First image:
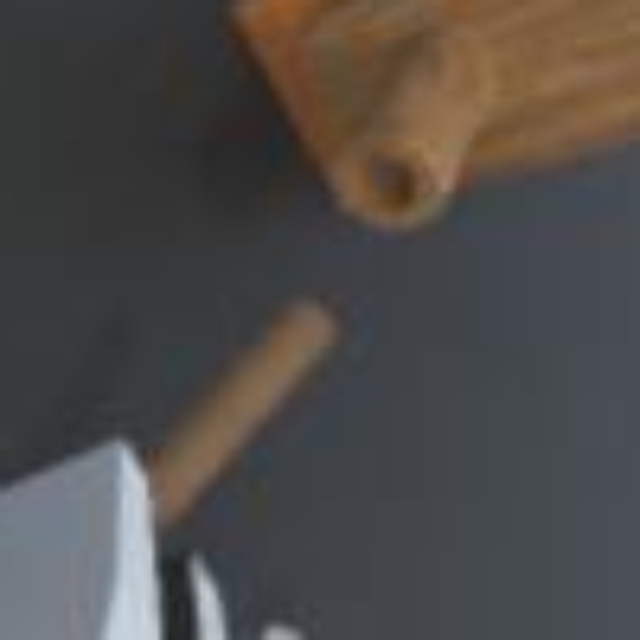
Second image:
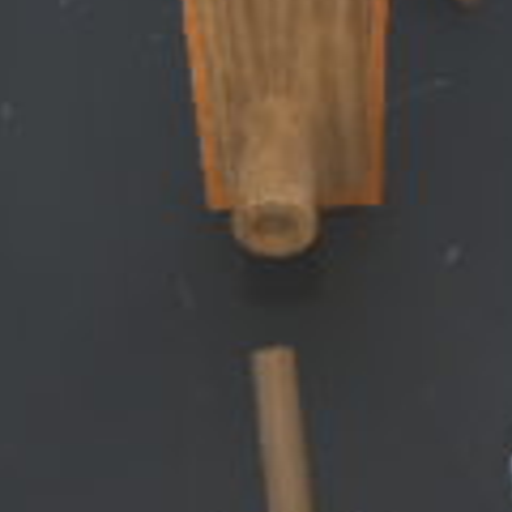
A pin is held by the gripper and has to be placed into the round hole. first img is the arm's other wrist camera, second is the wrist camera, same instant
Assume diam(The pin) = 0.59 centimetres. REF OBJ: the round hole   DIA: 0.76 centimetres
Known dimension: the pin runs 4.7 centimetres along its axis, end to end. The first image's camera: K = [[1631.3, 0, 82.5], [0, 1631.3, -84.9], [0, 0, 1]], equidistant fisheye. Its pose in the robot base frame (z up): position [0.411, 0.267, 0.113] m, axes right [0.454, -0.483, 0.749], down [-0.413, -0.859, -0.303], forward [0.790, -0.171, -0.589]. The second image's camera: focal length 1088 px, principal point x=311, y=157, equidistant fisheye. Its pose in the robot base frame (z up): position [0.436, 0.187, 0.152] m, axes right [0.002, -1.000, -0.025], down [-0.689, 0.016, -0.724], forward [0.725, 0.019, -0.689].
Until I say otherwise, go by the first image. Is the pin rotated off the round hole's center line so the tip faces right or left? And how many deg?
right, 11°

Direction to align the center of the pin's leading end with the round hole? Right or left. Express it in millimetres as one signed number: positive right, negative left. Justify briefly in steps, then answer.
Tip at x=312, y=319, round hole at x=384, y=183
Gap along the axis ≈ 24.4 mm
Pushed straight in, it lands at x=388, y=181
Its miss has a component of 3.5 px right
Scale that way ≈ 9.1 px/mm
Offset = 3.5 / 9.1 = 0.4 mm
=> -0.4

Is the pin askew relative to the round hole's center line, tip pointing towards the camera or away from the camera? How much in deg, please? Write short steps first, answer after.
If it were straight, the pin would be seen about 44° from end-on
It's seen about 67° from end-on
Its tail end leans 67 - 44 = 23° away from the camera, so its tip points towards the camera
=> towards, 23°

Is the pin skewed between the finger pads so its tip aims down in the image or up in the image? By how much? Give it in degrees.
up, 6°
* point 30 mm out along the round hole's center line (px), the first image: x=287, y=355
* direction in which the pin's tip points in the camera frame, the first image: [0.67, -0.59, 0.46]
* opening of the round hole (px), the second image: x=275, y=229
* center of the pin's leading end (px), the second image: x=272, y=353
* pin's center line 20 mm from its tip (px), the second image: x=288, y=493
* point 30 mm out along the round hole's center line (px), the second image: x=272, y=388
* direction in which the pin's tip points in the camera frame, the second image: [-0.11, -0.92, 0.38]
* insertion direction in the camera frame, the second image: [-0.01, -0.69, 0.72]
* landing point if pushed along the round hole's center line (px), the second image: x=275, y=226

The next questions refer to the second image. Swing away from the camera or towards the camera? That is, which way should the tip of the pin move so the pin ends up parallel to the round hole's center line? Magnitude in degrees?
away, 24°

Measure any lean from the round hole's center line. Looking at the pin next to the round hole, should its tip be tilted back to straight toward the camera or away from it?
Its tip should be tilted back away from the camera.
